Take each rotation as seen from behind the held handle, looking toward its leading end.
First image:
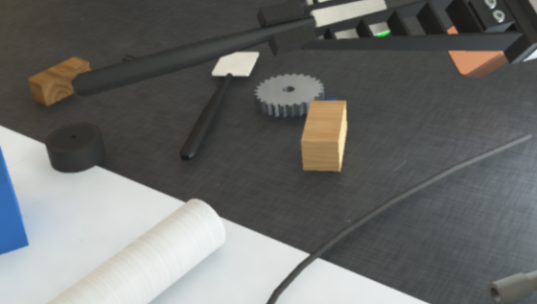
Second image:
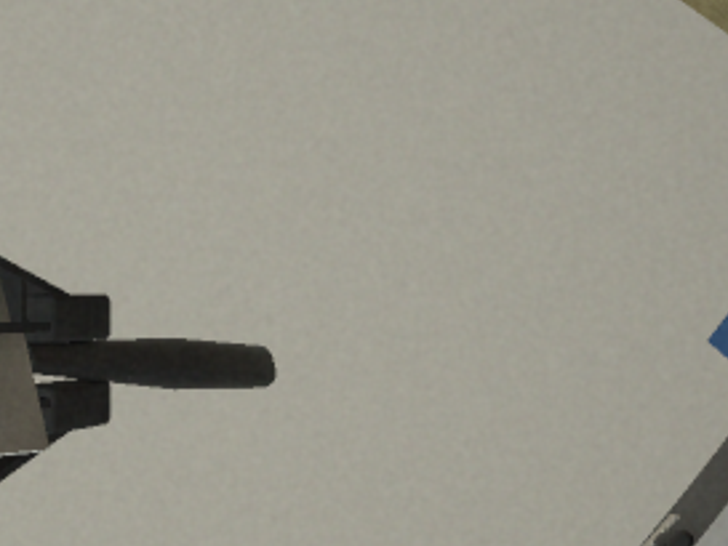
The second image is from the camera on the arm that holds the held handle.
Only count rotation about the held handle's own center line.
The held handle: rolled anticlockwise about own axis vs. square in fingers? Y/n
yes

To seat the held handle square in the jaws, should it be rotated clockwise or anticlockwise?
clockwise
